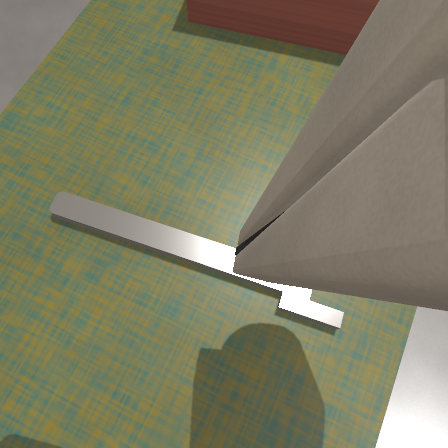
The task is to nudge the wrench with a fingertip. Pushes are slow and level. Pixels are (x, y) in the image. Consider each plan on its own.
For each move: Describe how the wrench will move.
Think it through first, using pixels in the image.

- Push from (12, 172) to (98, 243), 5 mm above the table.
Center of mass: (207, 254)
Looking along the push, its line passes 36 mm right of the center of mass.
Pushing on the right turns it counterclockwise.
Answer: It slides, and turns counterclockwise by about 10° (seen from above).

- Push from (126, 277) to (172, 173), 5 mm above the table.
Center of mass: (207, 254)
Looking along the push, its line passes 40 mm left of the center of mass.
Pushing on the left turns it clockwise.
Answer: It slides, and turns clockwise by about 35° (seen from above).

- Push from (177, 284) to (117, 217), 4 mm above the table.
Center of mass: (207, 254)
Looking along the push, its line passes 25 mm left of the center of mass.
Pushing on the left turns it clockwise.
Answer: It slides, and turns clockwise by about 10° (seen from above).

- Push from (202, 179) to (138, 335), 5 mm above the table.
Center of mass: (207, 254)
Looking along the push, its line passes 20 mm right of the center of mass.
Pushing on the right turns it counterclockwise.
Answer: It slides, and turns counterclockwise by about 45° (seen from above).

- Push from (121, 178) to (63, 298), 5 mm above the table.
Center of mass: (207, 254)
Looking along the push, its line passes 70 mm right of the center of mass.
Pushing on the right turns it counterclockwise.
Answer: It slides, and turns counterclockwise by about 35° (seen from above).

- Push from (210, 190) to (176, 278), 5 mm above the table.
Center of mass: (207, 254)
Looking along the push, its line passes 13 mm right of the center of mass.
Pushing on the right turns it counterclockwise.
Answer: It slides, and turns counterclockwise by about 20° (seen from above).

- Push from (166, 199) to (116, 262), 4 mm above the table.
Center of mass: (207, 254)
Looking along the push, its line passes 43 mm right of the center of mass.
Pushing on the right turns it counterclockwise.
Answer: It slides, and turns counterclockwise by about 20° (seen from above).
